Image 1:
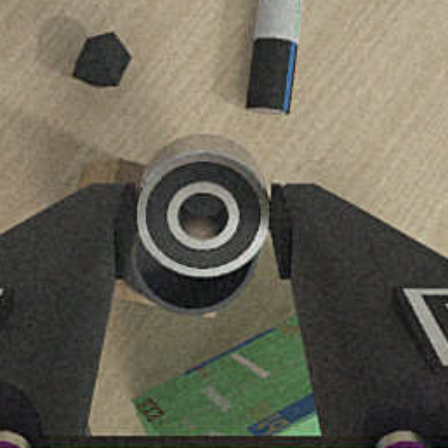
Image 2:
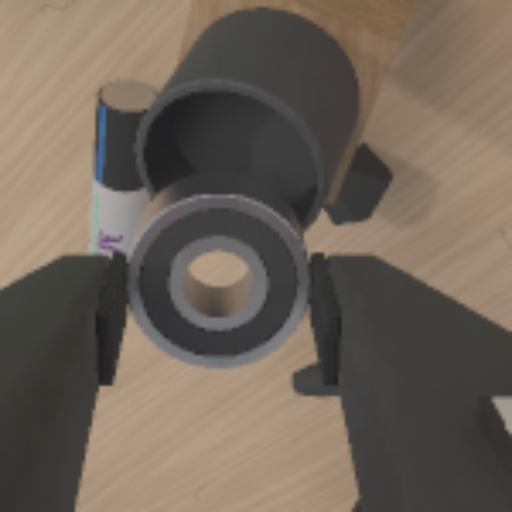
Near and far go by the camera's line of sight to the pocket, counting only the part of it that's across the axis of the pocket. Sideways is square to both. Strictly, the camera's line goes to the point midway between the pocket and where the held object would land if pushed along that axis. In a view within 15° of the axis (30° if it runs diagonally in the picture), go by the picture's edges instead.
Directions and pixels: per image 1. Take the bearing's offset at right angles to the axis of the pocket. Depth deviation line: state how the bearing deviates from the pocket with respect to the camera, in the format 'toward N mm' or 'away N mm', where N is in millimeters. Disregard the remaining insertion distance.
toward 2.0 mm

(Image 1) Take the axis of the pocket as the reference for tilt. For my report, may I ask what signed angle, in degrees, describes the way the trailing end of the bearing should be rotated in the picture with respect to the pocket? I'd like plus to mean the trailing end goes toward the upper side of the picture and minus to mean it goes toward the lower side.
+22°

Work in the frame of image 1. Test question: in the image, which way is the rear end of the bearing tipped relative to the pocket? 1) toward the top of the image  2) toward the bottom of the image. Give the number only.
2

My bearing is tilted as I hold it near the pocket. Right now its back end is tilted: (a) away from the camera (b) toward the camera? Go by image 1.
b

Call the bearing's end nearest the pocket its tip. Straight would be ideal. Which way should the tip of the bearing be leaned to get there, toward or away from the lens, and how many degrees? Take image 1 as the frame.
Toward the lens, 14°

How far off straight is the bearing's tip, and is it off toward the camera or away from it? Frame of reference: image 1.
14°, away from the camera

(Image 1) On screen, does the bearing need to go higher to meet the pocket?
No

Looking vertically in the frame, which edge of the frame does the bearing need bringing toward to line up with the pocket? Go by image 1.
The bottom edge

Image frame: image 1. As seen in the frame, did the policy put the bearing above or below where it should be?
Above
